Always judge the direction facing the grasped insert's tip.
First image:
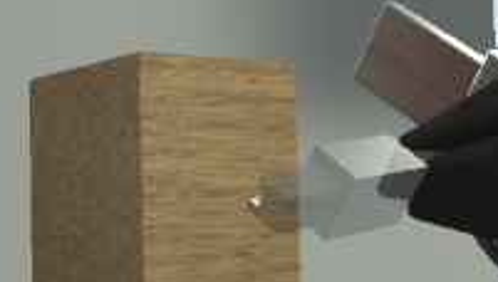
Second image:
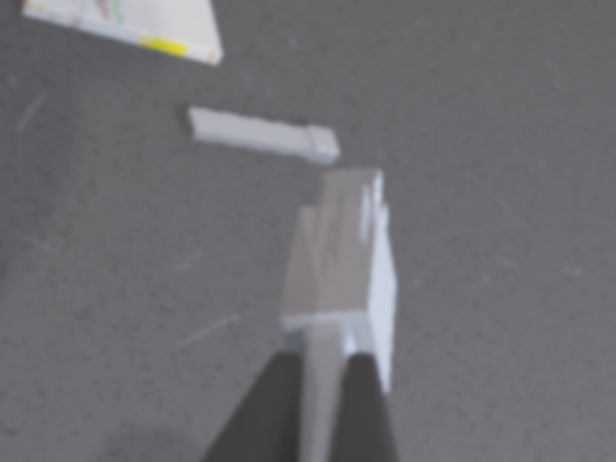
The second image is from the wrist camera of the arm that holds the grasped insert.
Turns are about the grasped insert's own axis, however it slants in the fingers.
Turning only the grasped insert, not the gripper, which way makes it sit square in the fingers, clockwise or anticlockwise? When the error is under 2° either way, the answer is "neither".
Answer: anticlockwise

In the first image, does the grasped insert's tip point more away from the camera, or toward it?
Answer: toward

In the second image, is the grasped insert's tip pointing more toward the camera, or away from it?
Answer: away
